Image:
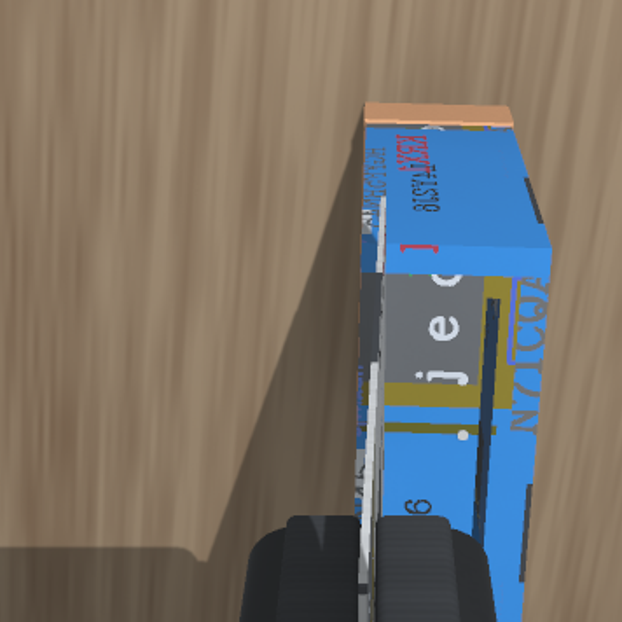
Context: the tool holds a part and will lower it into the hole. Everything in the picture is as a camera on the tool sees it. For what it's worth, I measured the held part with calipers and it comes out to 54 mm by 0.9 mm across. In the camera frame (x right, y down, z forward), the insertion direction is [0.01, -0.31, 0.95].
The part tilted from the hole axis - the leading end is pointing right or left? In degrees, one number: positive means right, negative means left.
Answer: +2
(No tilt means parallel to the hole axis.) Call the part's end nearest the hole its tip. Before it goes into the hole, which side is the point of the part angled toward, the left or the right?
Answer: It's angled toward the right.
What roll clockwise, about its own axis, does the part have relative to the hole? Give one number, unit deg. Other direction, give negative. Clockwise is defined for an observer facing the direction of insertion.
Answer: -1
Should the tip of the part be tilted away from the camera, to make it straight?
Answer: Yes
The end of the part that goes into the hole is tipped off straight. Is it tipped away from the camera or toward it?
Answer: toward
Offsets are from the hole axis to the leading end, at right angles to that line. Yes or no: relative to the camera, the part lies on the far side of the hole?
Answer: No
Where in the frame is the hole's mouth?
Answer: [484, 435]
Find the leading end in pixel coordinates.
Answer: [382, 337]
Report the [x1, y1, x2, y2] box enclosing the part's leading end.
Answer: [379, 203, 386, 460]
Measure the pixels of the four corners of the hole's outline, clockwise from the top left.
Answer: [486, 298], [500, 298], [482, 561], [470, 560]
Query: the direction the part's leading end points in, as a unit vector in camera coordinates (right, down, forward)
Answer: [0.04, -0.35, 0.94]
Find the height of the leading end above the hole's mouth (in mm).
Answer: 3.8 mm
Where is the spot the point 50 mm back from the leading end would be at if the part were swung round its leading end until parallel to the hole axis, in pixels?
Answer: [382, 531]
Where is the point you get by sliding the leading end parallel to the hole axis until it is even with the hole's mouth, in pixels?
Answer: [382, 326]
